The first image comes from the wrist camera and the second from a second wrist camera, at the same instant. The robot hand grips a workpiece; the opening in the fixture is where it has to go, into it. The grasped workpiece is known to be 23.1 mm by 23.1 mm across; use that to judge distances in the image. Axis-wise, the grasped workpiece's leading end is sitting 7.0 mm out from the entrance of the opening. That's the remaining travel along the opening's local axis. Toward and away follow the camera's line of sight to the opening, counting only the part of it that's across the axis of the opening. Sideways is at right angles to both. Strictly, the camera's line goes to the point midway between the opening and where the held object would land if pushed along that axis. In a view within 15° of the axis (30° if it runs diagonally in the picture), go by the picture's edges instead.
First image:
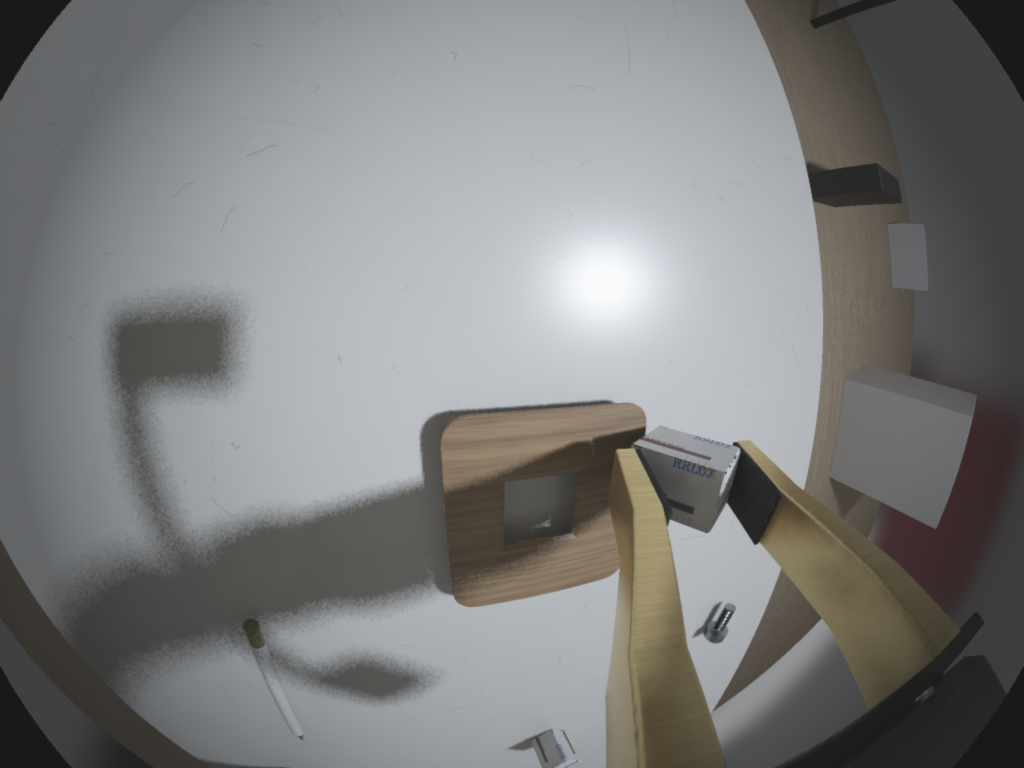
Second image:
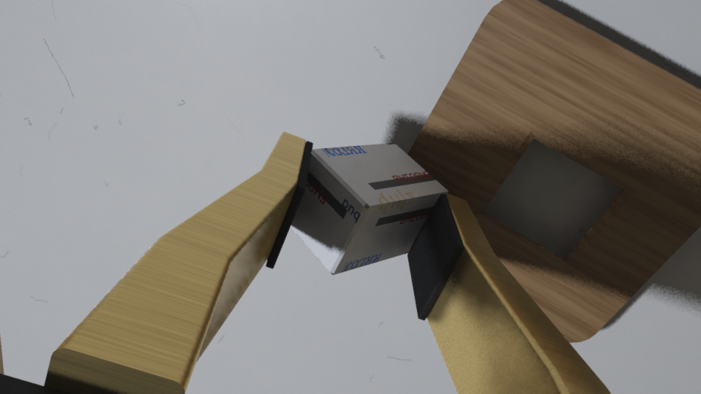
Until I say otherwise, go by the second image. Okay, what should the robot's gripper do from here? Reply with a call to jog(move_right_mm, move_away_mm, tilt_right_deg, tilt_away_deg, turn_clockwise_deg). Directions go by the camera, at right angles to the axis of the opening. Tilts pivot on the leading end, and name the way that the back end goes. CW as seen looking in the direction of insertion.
jog(39.7, -9.4, 27, 9, 1)
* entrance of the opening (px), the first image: (541, 511)
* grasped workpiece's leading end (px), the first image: (641, 461)
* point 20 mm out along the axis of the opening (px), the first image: (563, 542)
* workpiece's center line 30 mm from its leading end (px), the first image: (715, 486)
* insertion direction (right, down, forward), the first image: [-0.28, -0.21, 0.94]
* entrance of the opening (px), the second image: (549, 203)
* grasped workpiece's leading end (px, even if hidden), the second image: (404, 197)
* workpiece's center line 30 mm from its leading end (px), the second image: (333, 210)
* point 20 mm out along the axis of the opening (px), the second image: (546, 237)
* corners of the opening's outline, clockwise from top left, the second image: (533, 139), (625, 191), (564, 263), (481, 214)
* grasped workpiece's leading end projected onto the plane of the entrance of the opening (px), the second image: (410, 187)
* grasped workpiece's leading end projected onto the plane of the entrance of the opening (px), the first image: (631, 455)

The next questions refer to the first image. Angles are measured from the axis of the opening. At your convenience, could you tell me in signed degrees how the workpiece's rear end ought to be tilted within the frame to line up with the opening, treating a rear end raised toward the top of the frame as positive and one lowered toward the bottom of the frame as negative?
-19°

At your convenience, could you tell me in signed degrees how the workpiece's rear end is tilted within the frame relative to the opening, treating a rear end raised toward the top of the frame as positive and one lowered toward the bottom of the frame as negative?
+19°

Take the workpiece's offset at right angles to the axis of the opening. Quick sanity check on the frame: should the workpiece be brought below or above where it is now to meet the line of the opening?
Below
